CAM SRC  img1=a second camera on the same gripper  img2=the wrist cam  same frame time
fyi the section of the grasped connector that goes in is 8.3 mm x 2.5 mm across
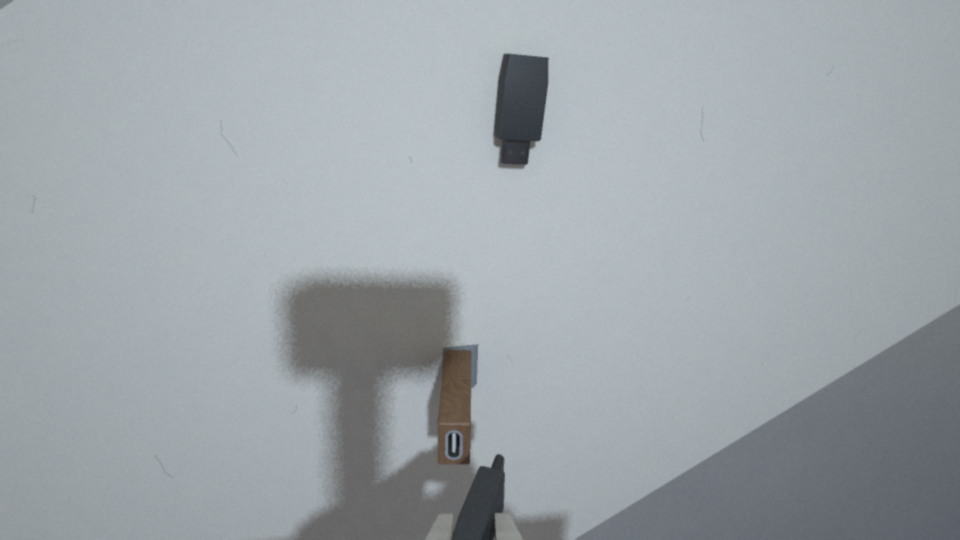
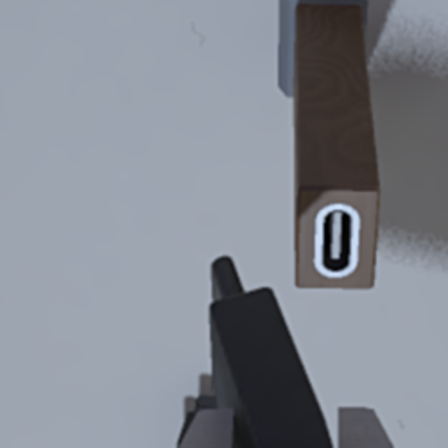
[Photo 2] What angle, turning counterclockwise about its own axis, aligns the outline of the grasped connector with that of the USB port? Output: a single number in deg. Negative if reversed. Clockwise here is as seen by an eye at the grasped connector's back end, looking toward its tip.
-2
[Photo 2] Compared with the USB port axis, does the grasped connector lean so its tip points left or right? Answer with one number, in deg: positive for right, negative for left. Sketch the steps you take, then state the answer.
Tip at (222, 283)
10 mm back along its center line: (249, 359)
If it were straight, that would be at (217, 362)
The difference has a component of 32.3 px right
At about 10.22 px/mm, that's 32.3 / 10.22 = 3.2 mm
Its back end leans asin(3.2 / 10) = 19° that way, so its tip points left
So: -19
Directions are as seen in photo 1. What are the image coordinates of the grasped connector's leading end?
(499, 465)
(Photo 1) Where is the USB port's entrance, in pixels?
(453, 445)
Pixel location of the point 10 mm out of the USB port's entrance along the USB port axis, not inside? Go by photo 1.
(452, 474)
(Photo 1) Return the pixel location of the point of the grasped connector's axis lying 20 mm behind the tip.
(476, 529)
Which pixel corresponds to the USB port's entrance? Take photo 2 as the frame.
(336, 241)
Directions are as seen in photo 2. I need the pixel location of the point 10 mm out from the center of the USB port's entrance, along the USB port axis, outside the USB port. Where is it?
(340, 312)
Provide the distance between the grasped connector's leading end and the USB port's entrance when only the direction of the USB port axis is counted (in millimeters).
6.7 mm
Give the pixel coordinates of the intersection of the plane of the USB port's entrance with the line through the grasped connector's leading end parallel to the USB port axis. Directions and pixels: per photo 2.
(225, 237)
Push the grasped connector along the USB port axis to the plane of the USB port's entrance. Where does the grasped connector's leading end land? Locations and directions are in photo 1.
(498, 447)
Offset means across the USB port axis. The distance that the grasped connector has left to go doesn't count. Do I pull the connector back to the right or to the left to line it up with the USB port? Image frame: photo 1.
left
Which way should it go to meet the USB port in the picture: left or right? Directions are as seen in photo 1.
Left
